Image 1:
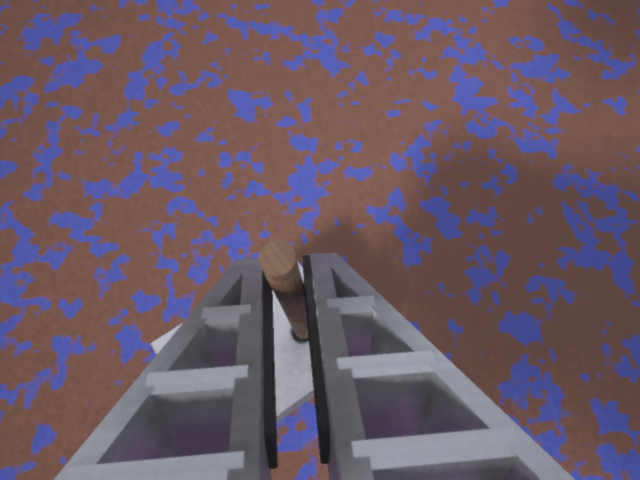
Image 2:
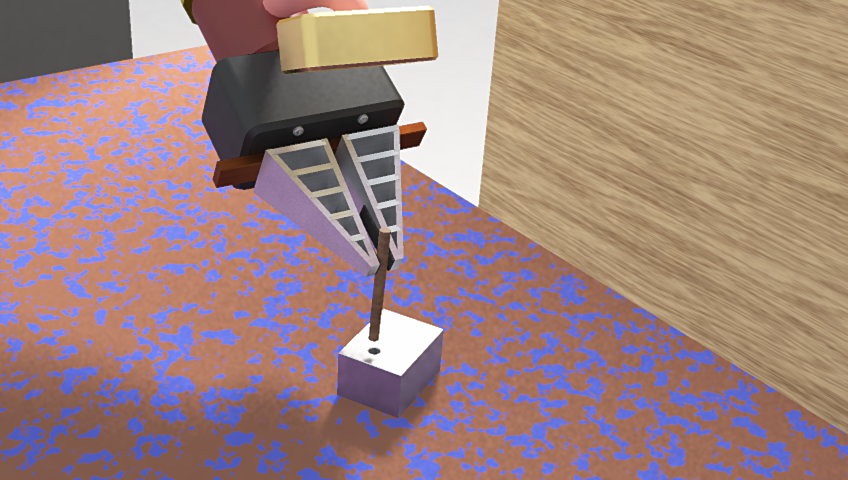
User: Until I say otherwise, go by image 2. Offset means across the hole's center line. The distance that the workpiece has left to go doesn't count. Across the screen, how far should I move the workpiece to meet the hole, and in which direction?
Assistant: 1 mm to the right
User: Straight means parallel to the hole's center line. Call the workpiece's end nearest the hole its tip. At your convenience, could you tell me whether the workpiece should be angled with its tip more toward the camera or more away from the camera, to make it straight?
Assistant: Away
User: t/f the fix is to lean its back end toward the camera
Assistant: true
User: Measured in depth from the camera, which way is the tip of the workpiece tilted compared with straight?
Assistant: Toward the camera
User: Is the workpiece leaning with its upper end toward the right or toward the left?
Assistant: Its upper end is leaning toward the right.
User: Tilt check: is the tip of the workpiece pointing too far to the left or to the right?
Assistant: left
